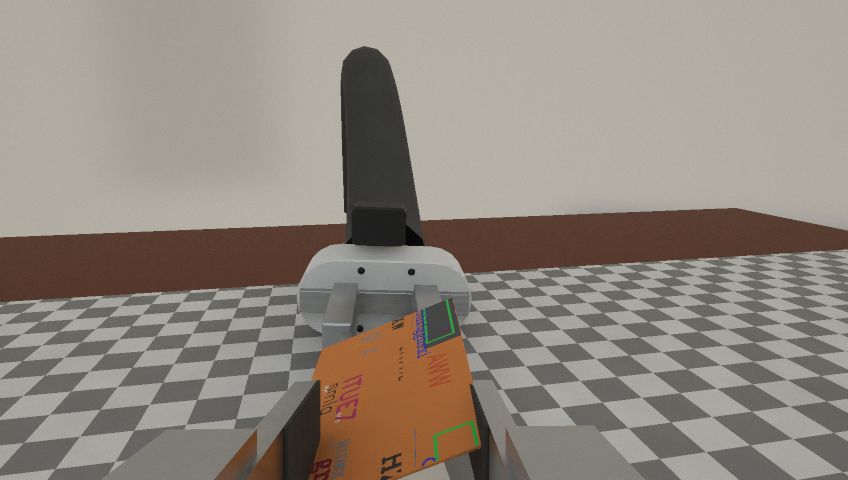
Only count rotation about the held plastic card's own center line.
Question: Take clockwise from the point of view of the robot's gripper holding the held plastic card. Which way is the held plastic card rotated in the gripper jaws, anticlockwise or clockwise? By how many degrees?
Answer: 22.4° anticlockwise
